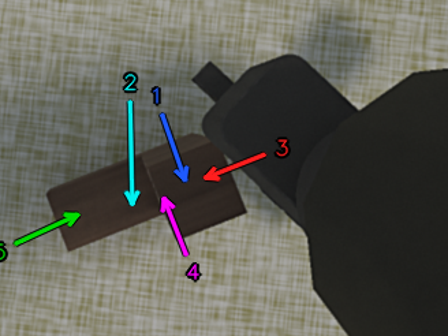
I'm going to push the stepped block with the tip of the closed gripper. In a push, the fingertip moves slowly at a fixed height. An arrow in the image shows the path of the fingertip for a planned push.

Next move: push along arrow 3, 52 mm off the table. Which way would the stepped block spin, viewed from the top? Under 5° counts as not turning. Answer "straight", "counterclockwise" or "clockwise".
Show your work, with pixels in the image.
The push goes from (264, 154) to (206, 177).
In the image, it goes mostly left.
The center of mass is at (159, 185). Projected to the push's height, it's at (164, 193).
The push's line passes through the center of mass.
Pushing left, through the center of mass, slides it with almost no turn.
Answer: straight
